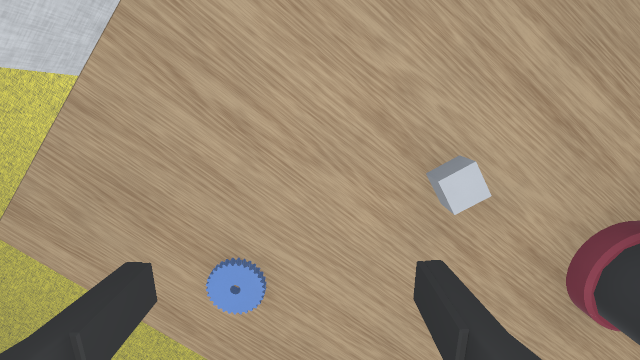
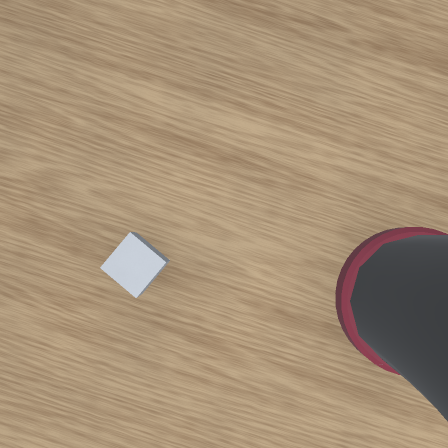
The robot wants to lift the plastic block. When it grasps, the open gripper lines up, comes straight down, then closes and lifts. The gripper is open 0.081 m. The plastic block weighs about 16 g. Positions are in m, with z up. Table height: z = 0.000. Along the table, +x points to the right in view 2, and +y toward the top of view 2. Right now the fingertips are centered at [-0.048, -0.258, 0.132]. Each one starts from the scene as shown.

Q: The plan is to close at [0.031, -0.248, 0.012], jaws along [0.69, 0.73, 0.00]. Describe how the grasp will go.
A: A finger hits the plastic block on the way in.

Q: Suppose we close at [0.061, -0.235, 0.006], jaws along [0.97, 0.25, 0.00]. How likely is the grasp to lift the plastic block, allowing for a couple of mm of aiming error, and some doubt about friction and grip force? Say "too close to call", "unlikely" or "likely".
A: unlikely

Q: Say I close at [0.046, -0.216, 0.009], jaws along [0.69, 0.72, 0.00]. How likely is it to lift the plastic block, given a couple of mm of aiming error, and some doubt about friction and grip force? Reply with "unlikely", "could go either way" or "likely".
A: likely

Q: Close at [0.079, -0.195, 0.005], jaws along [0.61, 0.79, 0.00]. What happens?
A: A finger hits the plastic block on the way in.

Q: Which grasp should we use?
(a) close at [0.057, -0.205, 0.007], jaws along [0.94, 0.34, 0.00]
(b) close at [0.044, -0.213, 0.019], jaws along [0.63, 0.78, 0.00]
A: (b)

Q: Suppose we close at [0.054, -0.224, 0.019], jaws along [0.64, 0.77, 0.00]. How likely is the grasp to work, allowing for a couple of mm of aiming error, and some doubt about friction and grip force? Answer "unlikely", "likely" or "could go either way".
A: likely

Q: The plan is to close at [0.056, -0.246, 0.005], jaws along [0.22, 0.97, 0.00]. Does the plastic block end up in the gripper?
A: Yes.

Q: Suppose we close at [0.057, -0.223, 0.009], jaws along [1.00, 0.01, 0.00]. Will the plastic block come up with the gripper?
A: Yes.

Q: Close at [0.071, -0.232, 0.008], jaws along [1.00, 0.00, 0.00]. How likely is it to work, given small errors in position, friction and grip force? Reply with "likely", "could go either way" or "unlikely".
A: could go either way

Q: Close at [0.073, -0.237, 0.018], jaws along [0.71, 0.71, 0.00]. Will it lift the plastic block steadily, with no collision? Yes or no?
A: No
